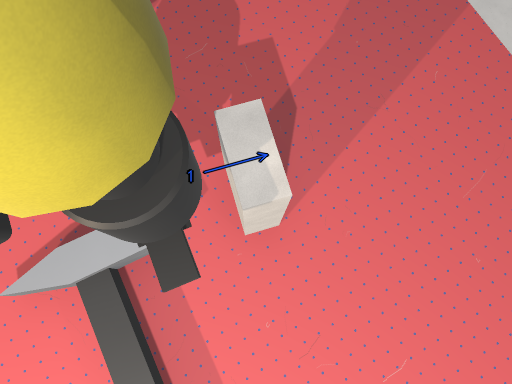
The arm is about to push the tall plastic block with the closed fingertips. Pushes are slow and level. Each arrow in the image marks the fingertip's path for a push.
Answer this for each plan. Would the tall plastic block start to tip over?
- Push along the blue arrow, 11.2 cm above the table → Yes
